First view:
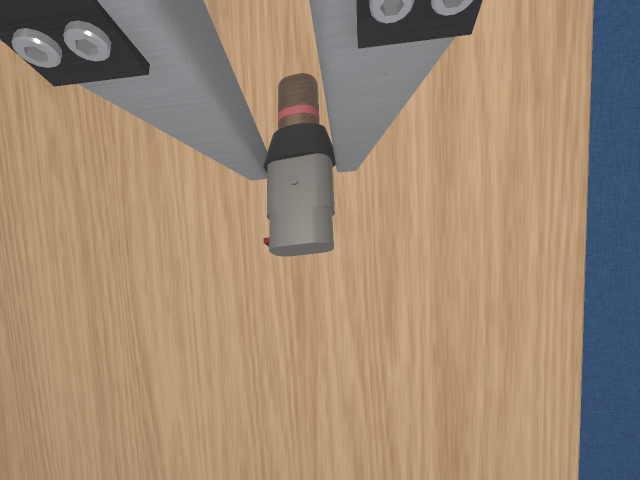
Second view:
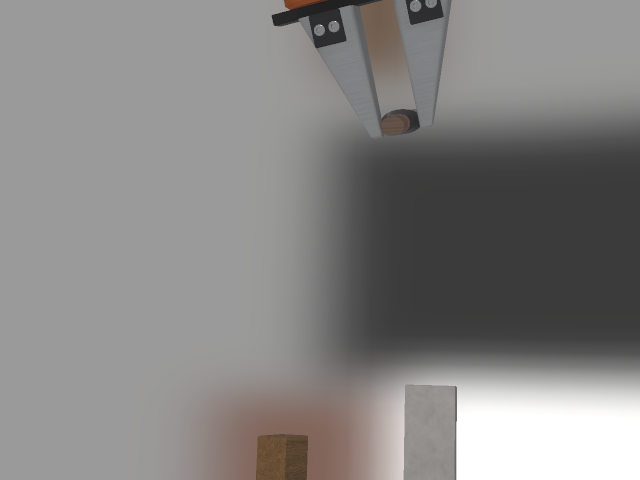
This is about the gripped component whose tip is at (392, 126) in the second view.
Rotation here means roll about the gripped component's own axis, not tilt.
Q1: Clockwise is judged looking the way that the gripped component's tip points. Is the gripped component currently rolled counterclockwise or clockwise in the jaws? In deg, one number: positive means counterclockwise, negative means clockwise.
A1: 9
